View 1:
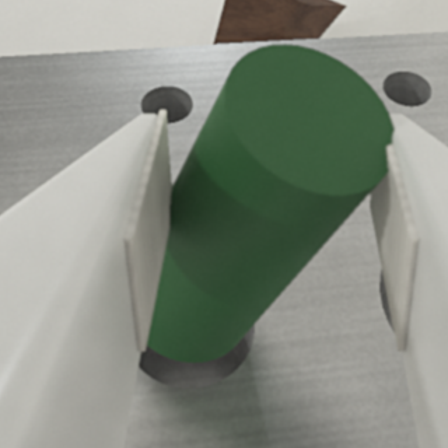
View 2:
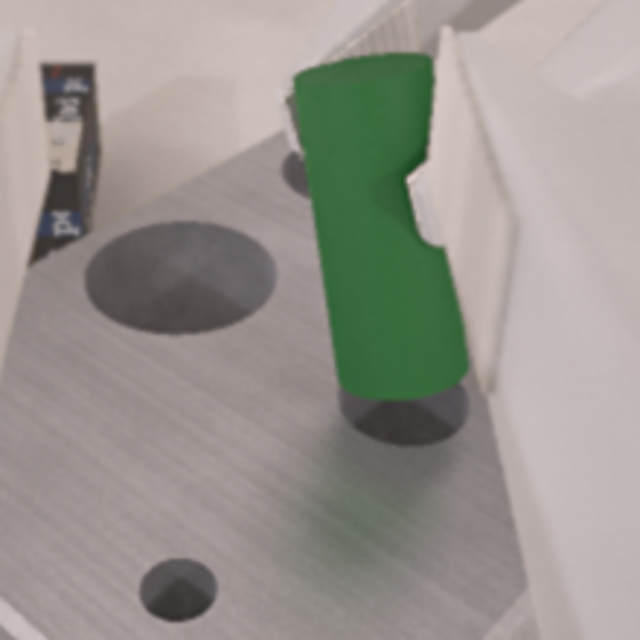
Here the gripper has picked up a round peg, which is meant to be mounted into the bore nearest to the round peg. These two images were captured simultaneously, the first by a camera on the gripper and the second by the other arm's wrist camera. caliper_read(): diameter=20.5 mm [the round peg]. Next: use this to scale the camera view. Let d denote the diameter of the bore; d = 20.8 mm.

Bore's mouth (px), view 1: (190, 327)
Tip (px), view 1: (188, 300)
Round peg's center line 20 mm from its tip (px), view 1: (230, 238)
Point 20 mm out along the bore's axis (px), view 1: (188, 261)
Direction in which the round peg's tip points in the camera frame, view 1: [-0.37, 0.52, 0.77]
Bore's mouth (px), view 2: (403, 399)
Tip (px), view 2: (402, 369)
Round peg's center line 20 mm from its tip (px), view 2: (386, 248)
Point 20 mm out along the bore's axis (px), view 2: (412, 297)
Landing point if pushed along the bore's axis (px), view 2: (399, 403)
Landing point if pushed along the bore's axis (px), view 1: (189, 321)
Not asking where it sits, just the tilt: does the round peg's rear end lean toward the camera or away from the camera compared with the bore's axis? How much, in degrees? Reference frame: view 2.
14° away
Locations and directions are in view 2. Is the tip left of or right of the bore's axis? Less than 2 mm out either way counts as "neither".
neither
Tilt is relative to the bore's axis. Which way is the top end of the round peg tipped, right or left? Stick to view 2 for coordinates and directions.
It's tipped left.
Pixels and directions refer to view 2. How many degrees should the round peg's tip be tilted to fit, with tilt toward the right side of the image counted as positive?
-11°
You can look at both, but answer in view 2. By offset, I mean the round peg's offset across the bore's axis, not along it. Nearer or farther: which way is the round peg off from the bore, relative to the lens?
Nearer
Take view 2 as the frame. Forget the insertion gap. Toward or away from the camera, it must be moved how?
Away from the camera
